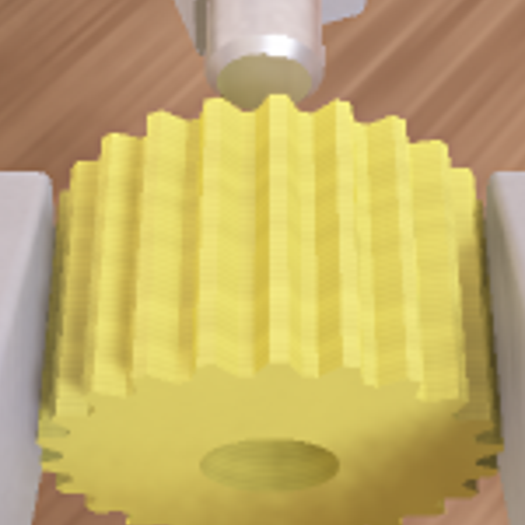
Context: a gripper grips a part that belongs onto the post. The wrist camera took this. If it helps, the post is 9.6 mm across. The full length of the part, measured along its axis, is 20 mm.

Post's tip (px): (264, 83)
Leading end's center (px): (270, 224)
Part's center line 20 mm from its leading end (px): (270, 464)
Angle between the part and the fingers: 27°
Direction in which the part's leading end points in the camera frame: [0.00, -0.81, 0.58]
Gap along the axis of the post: 12 mm
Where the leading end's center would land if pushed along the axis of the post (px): (270, 102)
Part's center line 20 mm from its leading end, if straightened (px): (271, 463)

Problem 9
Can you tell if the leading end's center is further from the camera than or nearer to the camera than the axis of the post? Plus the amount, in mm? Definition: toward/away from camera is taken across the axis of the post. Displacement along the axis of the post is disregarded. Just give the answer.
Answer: Further, 2 mm
